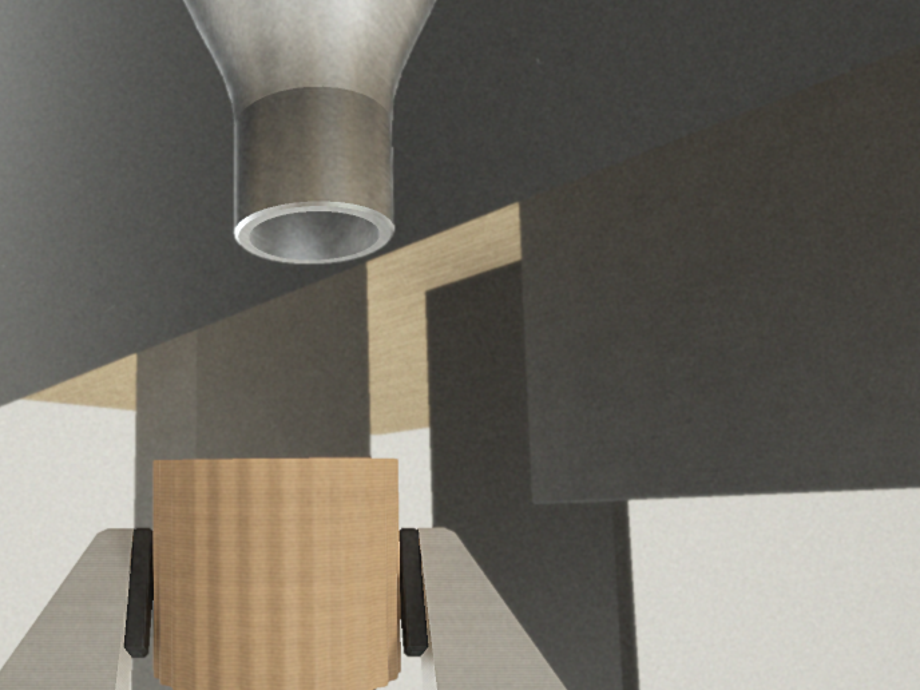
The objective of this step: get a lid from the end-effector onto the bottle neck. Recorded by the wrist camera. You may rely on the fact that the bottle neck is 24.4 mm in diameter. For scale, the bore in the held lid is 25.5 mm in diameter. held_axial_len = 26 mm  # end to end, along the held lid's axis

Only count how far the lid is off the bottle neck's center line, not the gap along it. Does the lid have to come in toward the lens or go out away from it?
out
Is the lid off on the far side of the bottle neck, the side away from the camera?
No
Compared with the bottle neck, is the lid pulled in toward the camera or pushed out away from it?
Pulled in
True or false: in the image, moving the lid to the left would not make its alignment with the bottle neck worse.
False
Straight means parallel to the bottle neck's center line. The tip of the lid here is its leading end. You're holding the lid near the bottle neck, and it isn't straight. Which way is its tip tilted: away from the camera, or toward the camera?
toward
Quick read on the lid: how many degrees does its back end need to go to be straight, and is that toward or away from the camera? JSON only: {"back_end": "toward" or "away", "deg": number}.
{"back_end": "toward", "deg": 5}
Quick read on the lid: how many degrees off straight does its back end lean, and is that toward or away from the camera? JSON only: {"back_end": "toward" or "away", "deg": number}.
{"back_end": "away", "deg": 5}
